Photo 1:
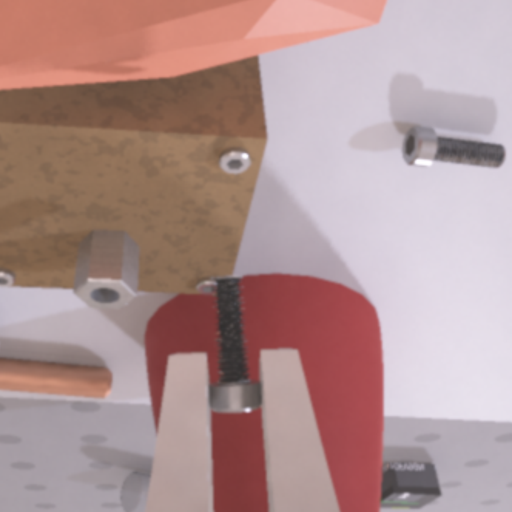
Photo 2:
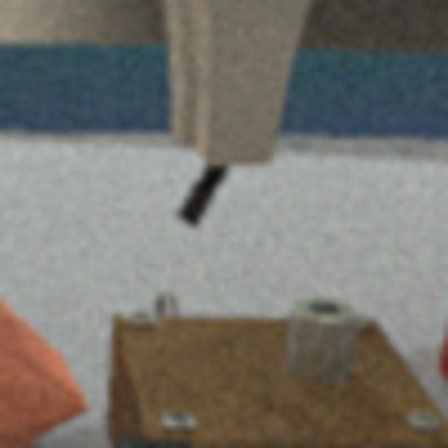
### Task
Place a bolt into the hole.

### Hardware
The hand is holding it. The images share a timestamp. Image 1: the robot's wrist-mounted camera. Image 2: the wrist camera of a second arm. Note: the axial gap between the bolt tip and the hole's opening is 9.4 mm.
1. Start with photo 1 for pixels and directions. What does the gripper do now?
Tilt the bolt's back end 4.7° left and 29.2° to the near side, pivoting on its tip. Move the bolt 23.6 mm left and 23.4 mm to the far side. Then slide it straight in.
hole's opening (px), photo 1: [105, 295]
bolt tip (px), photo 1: [226, 276]
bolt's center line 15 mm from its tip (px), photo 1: [232, 361]
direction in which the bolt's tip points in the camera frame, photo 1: [-0.07, -0.99, 0.14]
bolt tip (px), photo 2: [185, 222]
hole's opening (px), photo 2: [325, 308]
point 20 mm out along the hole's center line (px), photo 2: [335, 207]
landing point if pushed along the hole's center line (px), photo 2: [181, 267]
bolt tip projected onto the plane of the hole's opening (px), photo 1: [224, 233]

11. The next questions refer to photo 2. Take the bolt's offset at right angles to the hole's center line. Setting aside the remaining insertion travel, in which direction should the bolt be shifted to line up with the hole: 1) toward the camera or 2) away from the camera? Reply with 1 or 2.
1

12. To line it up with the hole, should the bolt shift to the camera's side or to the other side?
the camera's side
